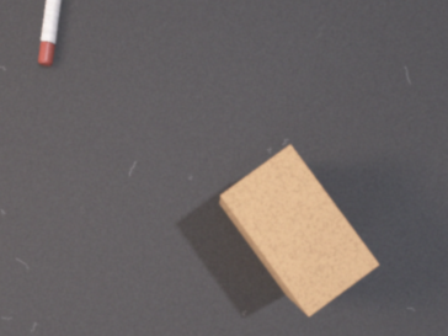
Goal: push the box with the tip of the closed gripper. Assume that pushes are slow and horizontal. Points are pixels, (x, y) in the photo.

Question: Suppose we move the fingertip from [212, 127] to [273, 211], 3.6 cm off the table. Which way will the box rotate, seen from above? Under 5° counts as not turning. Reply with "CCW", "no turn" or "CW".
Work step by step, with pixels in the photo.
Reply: In the photo, it goes mostly down.
The center of mass is at [288, 229].
The push's line passes through the center of mass.
Pushing down, through the center of mass, slides it with almost no turn.
Answer: no turn
